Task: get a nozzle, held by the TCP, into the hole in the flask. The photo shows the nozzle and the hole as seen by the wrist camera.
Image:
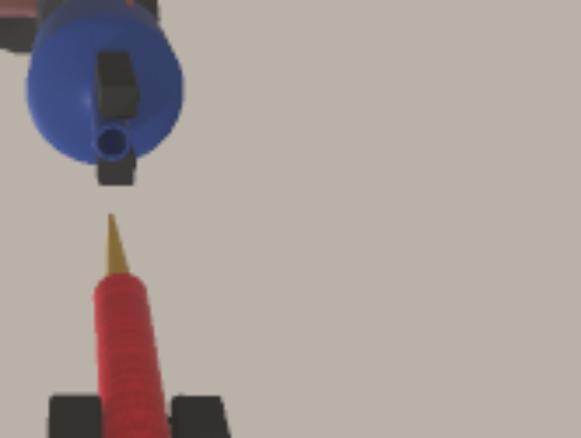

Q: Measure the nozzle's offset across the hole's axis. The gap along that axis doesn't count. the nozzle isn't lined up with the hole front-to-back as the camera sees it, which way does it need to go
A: forward, toward the camera

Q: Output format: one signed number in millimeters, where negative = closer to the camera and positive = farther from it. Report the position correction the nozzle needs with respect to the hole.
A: -21.1

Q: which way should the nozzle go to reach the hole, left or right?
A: right
